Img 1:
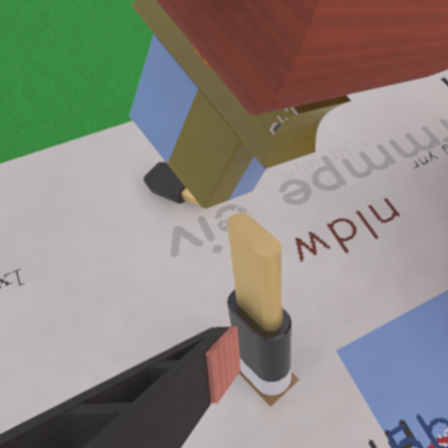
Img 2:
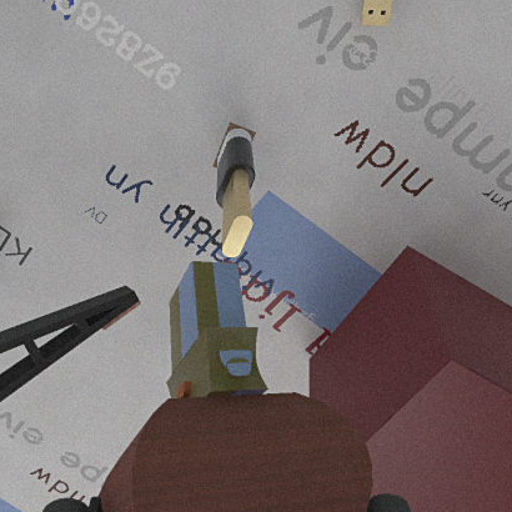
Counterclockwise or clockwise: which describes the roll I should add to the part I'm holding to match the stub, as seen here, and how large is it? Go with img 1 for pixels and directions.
Clockwise, 2°.
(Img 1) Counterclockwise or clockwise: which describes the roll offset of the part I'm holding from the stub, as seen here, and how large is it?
Counterclockwise, 2°.
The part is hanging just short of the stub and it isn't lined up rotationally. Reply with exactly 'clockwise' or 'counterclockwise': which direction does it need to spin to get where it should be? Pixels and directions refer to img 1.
clockwise
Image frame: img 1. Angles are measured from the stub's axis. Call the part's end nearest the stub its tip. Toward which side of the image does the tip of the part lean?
Left
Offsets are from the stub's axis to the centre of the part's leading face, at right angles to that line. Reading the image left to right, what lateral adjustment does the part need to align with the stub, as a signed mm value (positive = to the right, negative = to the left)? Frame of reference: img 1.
+11.4 mm
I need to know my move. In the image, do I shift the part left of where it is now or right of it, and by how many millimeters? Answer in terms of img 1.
Right of it, 11.4 mm
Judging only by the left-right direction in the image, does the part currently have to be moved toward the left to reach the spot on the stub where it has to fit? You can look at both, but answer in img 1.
No
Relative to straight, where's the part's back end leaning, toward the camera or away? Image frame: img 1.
It's leaning toward the camera.
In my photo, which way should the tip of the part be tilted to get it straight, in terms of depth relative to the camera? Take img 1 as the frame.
Toward the camera
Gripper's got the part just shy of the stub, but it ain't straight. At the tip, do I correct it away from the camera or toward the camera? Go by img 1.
Toward
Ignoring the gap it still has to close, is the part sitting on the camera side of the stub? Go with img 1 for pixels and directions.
Yes
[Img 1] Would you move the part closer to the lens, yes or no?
No
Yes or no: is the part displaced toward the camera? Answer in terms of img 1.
Yes
